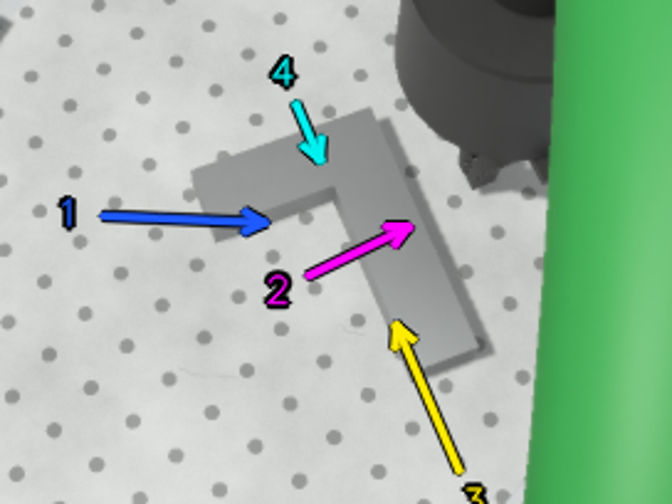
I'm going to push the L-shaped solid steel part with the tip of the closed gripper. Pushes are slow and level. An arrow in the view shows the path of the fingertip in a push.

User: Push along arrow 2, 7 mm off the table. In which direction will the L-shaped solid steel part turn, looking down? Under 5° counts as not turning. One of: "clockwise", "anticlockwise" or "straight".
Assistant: anticlockwise

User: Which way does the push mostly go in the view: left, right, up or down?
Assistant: right
